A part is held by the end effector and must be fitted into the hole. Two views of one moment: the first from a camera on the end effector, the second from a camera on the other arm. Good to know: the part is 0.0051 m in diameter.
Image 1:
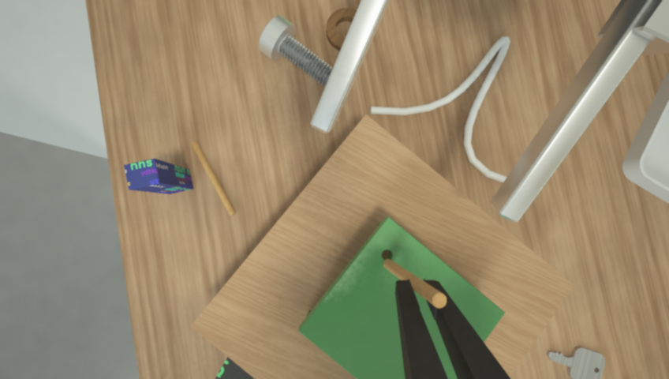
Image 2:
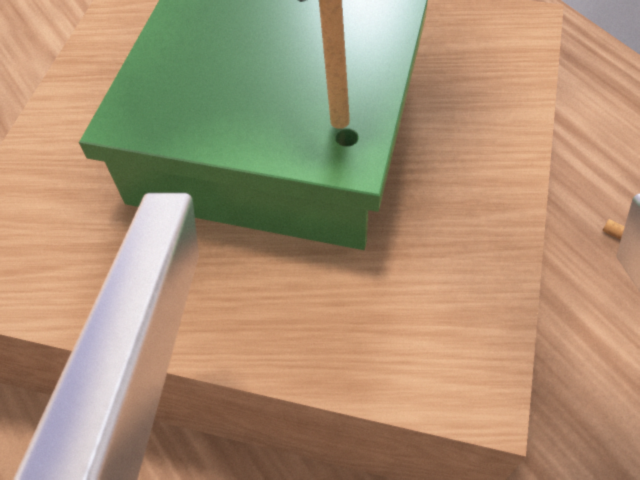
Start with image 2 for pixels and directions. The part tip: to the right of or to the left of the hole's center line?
Left

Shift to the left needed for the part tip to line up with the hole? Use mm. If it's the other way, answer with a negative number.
-1.8

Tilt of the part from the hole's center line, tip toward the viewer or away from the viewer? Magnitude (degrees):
Toward, 1°

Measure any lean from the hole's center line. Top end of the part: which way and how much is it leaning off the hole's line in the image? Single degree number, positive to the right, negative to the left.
-3°

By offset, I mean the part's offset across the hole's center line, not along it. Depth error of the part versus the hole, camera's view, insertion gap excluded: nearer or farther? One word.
farther
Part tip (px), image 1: (387, 263)
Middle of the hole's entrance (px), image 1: (387, 255)
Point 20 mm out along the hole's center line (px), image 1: (396, 261)
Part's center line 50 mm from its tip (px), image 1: (424, 289)
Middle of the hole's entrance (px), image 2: (346, 137)
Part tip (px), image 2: (340, 122)
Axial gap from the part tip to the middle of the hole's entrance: 1.7 mm
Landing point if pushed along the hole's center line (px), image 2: (340, 126)
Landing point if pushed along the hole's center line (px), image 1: (387, 263)
